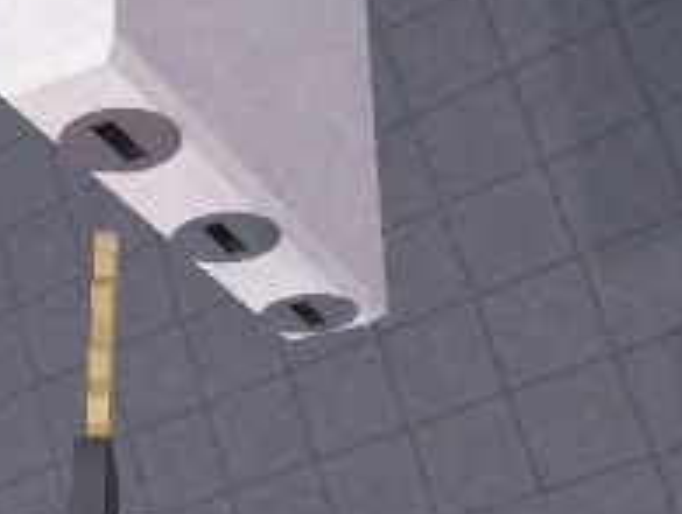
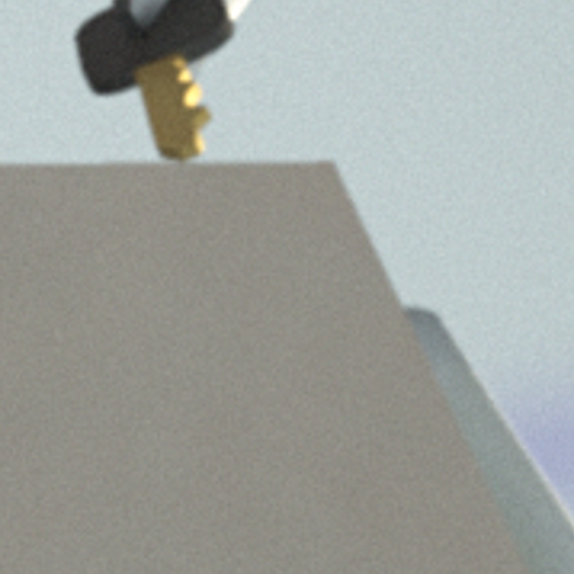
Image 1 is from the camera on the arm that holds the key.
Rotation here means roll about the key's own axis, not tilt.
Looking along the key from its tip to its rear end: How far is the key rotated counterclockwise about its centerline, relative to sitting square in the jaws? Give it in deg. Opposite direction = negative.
-6.5
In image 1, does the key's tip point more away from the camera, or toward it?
away
